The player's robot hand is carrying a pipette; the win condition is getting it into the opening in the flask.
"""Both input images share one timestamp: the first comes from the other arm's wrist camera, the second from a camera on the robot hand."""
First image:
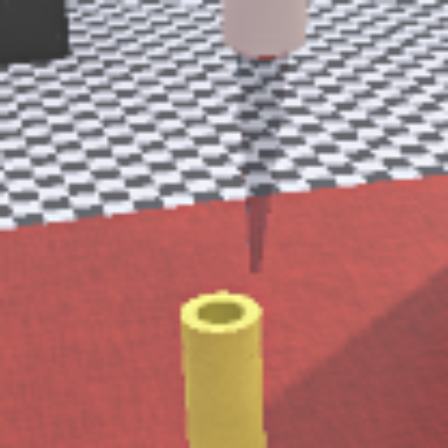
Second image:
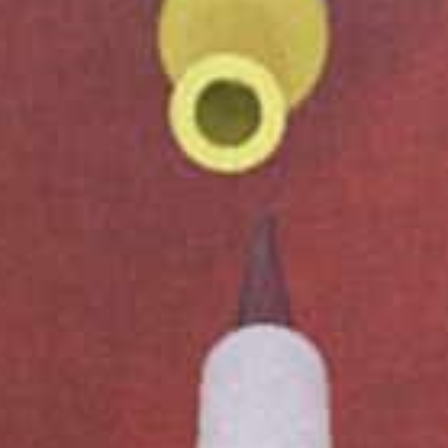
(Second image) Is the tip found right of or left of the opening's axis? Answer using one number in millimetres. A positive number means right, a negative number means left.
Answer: 4.7

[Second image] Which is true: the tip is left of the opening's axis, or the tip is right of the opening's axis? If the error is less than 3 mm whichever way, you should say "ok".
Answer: Right

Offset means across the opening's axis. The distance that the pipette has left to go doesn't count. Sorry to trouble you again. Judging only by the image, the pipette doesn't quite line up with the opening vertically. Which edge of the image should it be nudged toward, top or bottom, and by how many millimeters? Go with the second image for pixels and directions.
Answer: Top, 9.5 mm

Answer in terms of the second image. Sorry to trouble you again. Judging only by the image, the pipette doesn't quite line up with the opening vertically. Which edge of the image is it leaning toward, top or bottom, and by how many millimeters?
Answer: Bottom, 9.5 mm

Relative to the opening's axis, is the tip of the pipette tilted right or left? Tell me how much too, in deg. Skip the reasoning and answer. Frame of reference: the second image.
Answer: Left, 1.3 degrees

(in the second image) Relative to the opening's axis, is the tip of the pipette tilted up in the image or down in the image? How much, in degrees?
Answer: Up, 8.3 degrees

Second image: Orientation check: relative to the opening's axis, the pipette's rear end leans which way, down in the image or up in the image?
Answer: Down
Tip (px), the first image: (255, 270)
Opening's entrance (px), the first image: (220, 312)
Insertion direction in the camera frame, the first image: [-0.01, 0.84, 0.54]
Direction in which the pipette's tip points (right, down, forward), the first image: [-0.06, 0.76, 0.64]
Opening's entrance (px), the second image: (227, 113)
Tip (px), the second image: (264, 216)
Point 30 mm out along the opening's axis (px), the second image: (216, 169)
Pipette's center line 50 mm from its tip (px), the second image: (264, 419)
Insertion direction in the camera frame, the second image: [0.02, -0.46, 0.89]
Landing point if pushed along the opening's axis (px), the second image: (266, 191)
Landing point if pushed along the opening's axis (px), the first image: (257, 335)

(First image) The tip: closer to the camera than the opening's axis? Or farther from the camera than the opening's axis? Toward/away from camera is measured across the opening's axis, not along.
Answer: Closer

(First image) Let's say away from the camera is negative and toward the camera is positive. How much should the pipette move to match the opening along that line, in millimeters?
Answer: -8.7 mm
